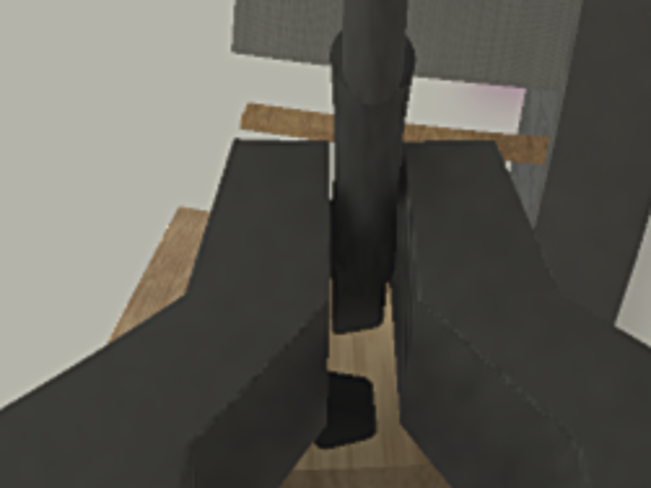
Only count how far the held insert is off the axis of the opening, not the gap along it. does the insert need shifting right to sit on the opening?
no
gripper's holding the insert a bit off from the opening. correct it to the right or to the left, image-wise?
to the left
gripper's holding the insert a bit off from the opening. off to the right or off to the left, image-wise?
to the right
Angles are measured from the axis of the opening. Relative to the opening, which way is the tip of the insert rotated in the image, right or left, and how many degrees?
Left, 2 degrees
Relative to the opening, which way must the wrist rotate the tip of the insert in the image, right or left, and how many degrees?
Right, 2 degrees
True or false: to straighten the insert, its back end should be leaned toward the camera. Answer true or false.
false
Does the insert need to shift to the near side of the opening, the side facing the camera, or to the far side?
near
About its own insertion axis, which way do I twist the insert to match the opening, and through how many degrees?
Counterclockwise, through 4 degrees.
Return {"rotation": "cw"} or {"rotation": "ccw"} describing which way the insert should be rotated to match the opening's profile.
{"rotation": "ccw"}
